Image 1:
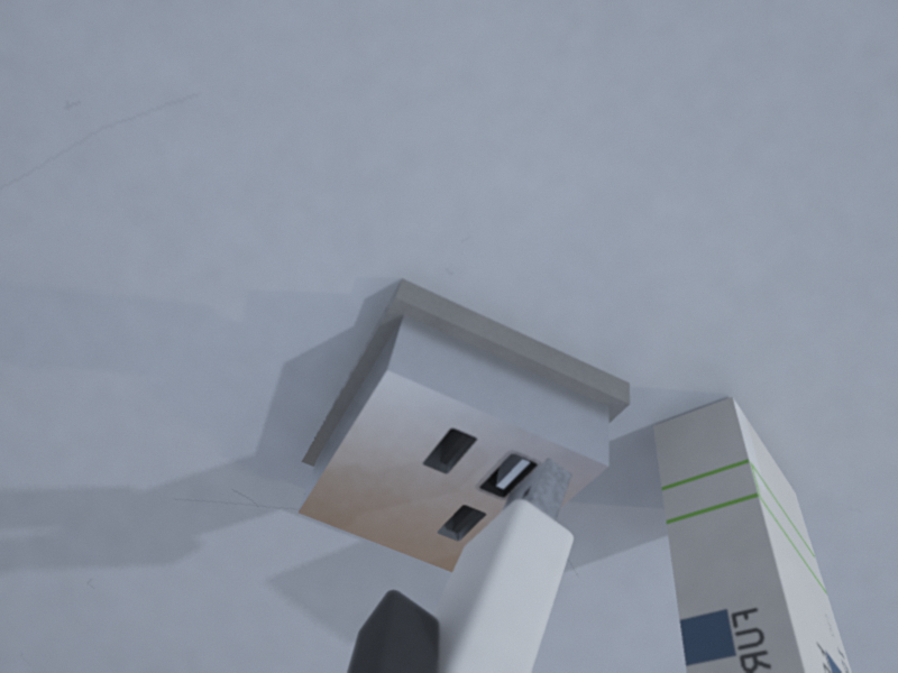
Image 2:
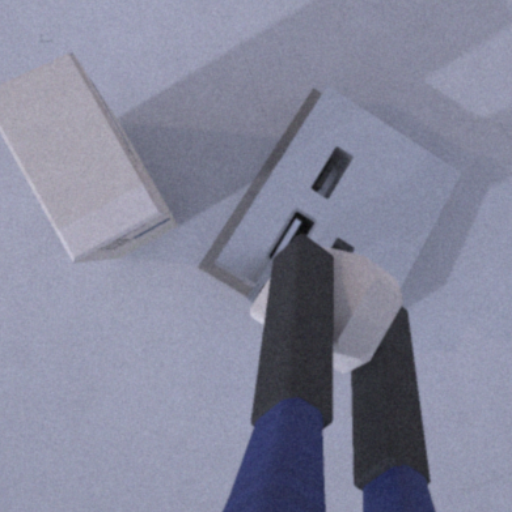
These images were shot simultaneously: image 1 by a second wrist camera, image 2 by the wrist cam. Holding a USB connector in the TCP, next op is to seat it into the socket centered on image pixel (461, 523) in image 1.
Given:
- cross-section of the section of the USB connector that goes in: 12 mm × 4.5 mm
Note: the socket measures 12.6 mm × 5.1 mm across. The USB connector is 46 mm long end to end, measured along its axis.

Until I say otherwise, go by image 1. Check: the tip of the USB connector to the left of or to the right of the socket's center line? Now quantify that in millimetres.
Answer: right, 12.5 mm
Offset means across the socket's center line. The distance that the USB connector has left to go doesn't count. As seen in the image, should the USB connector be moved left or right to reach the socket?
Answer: Left
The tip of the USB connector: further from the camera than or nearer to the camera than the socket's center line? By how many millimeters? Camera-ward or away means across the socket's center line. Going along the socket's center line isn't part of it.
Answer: nearer, 27.4 mm
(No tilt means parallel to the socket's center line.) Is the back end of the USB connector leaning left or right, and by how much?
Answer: Left, 12.9°
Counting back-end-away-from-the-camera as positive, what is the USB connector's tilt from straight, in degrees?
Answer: -8.2 degrees
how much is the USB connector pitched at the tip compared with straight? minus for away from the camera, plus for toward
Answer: -8.2°
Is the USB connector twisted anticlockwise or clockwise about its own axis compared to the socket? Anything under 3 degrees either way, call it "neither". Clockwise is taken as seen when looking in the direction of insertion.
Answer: neither
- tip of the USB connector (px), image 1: (539, 484)
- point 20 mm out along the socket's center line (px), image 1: (444, 624)
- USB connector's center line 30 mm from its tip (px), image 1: (474, 648)
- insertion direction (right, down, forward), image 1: [0.16, -0.68, 0.71]
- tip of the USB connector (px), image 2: (269, 279)
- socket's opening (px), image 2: (332, 172)
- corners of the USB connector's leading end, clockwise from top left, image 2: (276, 250), (292, 261), (261, 309), (245, 298)
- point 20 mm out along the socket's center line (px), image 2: (353, 154)
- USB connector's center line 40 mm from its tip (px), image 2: (352, 313)
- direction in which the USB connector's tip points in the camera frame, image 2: [-0.43, 0.04, 0.90]
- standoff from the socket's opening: 7.9 mm
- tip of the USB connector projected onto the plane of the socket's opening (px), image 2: (264, 281)
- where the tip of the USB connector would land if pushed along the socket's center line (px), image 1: (543, 444)
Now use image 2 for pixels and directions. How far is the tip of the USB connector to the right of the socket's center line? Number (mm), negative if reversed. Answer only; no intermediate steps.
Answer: -15.7
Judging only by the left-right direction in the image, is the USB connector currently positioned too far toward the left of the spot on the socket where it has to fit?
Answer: Yes
